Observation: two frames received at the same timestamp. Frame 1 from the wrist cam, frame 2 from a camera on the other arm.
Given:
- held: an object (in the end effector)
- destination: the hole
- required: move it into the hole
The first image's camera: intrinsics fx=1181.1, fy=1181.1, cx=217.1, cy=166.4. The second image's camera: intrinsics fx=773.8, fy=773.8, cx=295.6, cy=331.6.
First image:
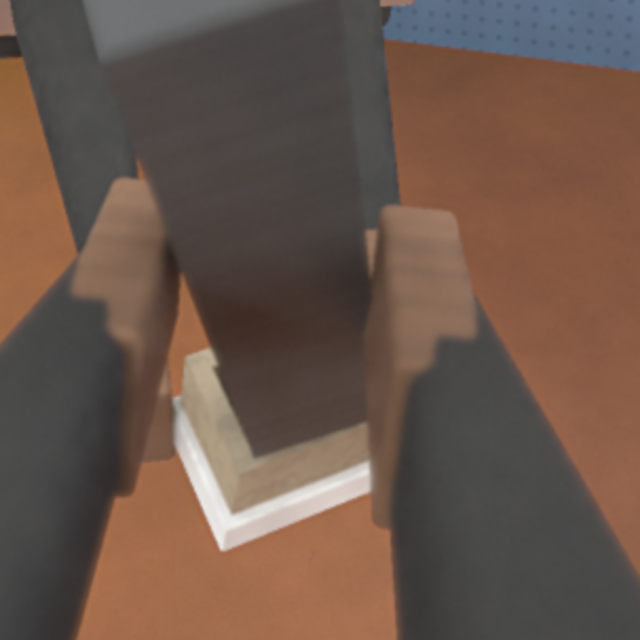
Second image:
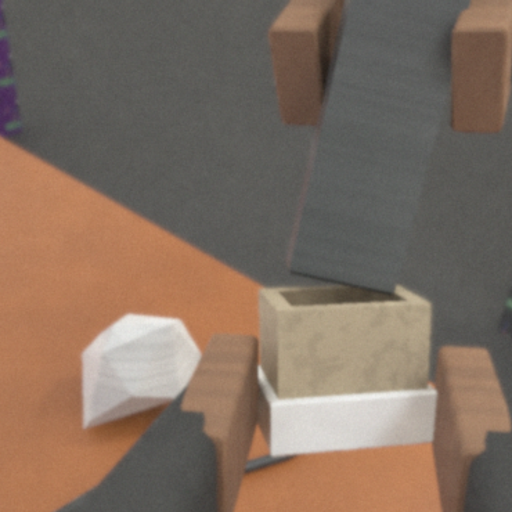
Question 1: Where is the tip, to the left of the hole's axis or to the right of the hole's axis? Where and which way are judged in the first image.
Right
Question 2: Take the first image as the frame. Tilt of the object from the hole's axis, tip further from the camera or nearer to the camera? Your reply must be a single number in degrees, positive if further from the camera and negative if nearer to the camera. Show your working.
Tip at (306, 400)
50 mm back along its center line: (259, 210)
If it were straight, that would be at (366, 179)
The difference has a component of 48.6 px nearer to the camera
At about 7.81 px/mm, that's 48.6 / 7.81 = 6.2 mm
Its rear end leans asin(6.2 / 50) = 7° that way, so its tip points further from the camera
Final answer: +7
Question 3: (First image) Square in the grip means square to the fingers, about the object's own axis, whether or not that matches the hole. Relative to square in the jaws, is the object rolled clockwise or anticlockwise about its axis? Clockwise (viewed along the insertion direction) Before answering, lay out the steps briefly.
Across its tip, its midline runs from (247, 420) to (366, 381)
Square in the fingers, that would run from (245, 397) to (370, 403)
So it's rolled about 22° anticlockwise
Final answer: Anticlockwise
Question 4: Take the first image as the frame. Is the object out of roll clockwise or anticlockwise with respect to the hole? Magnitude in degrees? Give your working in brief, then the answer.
Across its tip, its midline runs from (247, 420) to (366, 381)
Matched to the hole, that would run from (250, 428) to (363, 373)
So it's rolled about 8° clockwise
Final answer: 8° clockwise
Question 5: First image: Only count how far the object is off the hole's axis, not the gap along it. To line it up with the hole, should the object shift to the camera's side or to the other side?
the other side
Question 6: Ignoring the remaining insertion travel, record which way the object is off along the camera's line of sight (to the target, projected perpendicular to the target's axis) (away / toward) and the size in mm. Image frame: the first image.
Toward, 3.3 mm
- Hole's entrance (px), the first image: (295, 382)
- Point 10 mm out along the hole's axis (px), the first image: (303, 347)
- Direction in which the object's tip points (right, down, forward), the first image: [0.16, 0.55, 0.82]
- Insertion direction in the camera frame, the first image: [-0.06, 0.61, 0.79]
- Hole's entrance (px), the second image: (340, 295)
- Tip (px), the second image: (337, 279)
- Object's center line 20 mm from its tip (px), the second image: (364, 166)
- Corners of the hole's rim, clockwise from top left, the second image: (277, 291), (384, 286), (408, 300), (291, 306)
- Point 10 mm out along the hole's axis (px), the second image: (341, 237)
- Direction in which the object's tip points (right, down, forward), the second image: [-0.22, 0.95, 0.22]
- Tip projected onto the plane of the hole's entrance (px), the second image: (337, 291)
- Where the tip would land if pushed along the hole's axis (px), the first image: (305, 407)
